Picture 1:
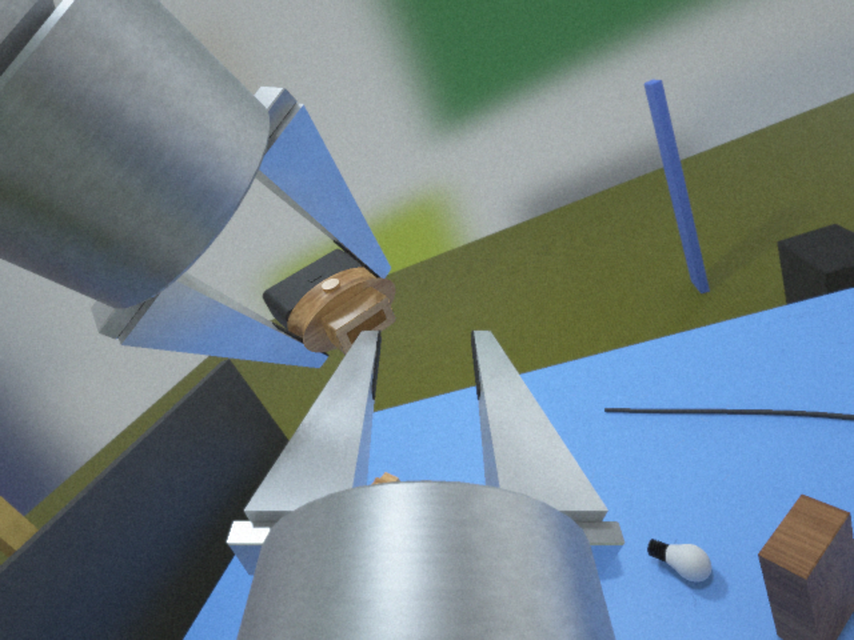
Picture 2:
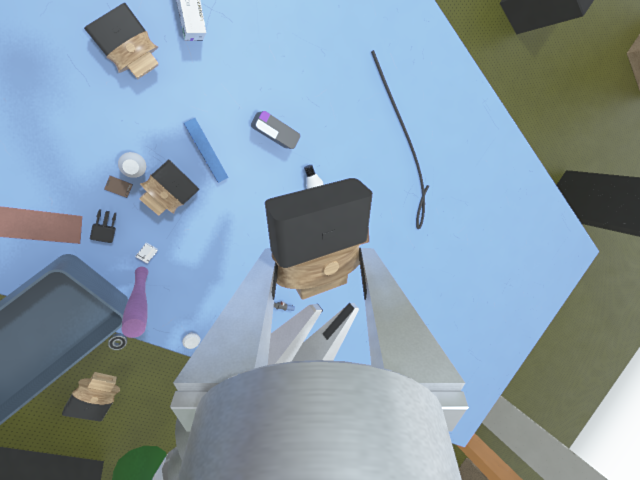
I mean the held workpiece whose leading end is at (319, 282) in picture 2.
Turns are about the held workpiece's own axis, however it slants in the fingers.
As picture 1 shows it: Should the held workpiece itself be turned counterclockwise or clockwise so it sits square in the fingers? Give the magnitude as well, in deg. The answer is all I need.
counterclockwise, 26°

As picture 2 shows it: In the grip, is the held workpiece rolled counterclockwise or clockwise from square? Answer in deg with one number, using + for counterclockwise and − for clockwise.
+26

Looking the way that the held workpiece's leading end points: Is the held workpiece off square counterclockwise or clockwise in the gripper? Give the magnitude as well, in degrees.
counterclockwise, 26°

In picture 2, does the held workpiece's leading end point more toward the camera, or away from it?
away

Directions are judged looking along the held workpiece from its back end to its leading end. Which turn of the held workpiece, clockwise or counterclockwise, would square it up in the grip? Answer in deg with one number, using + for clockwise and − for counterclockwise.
+26
